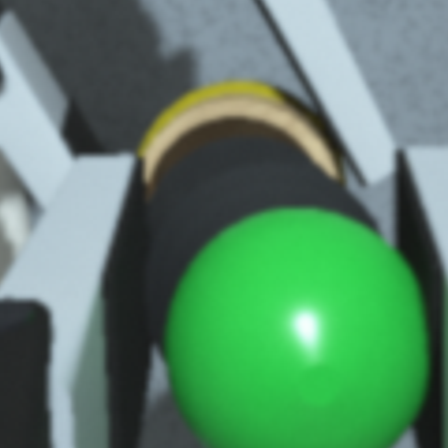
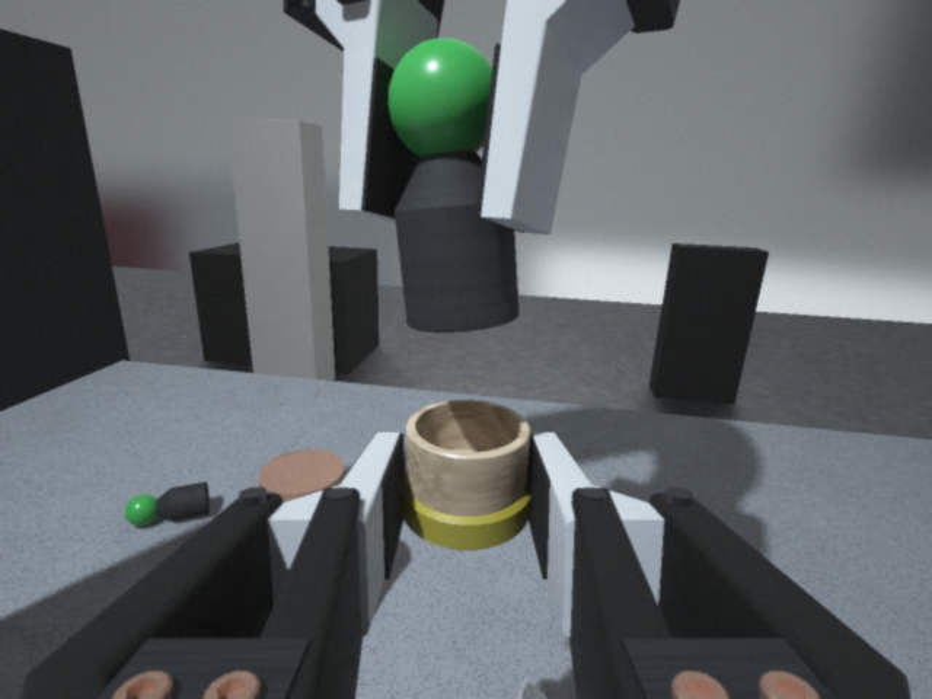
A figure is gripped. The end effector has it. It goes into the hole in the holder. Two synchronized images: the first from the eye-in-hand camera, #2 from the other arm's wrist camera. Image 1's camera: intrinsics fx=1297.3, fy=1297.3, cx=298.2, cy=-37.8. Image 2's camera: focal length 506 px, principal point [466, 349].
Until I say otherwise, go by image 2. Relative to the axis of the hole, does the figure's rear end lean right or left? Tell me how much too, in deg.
6 degrees left
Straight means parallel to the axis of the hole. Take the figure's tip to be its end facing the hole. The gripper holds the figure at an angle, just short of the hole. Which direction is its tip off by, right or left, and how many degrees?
Right, 6 degrees
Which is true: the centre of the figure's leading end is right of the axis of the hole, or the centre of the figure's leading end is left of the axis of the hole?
Left
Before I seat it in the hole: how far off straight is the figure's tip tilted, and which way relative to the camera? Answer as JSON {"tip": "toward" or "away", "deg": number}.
{"tip": "toward", "deg": 4}
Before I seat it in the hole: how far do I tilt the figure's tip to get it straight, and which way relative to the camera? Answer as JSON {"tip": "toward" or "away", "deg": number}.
{"tip": "away", "deg": 4}
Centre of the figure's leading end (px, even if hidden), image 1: [245, 241]
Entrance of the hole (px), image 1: [235, 207]
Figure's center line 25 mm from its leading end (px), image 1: [270, 290]
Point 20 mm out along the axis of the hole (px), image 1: [229, 234]
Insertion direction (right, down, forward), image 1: [-0.01, 0.03, 1.00]
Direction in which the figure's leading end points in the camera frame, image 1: [-0.14, 0.02, 0.99]
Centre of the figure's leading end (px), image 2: [463, 319]
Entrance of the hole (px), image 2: [468, 424]
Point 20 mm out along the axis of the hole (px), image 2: [470, 345]
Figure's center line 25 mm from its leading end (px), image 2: [453, 204]
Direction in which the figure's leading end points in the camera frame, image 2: [0.08, 0.96, 0.26]
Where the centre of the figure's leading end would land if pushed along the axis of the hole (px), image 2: [460, 422]
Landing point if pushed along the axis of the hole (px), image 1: [250, 206]
